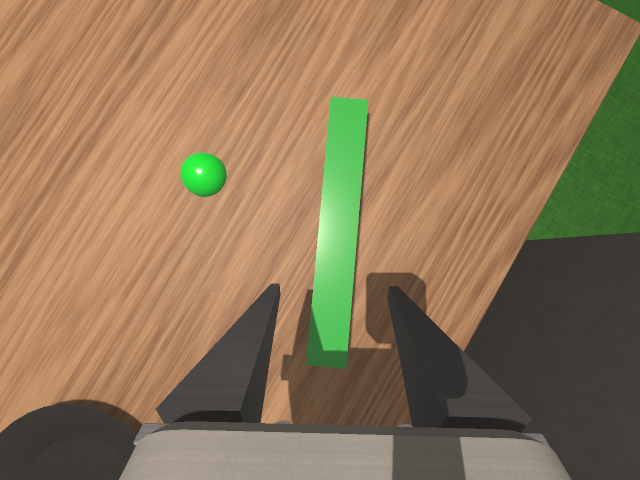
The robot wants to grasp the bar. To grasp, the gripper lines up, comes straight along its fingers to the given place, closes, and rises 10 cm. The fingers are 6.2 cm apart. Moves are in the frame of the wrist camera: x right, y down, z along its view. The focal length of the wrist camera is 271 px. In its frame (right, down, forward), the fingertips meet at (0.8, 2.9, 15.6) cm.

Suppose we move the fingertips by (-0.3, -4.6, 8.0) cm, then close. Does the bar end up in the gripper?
Yes.

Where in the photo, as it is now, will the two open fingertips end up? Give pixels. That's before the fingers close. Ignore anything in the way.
(289, 219) and (360, 220)
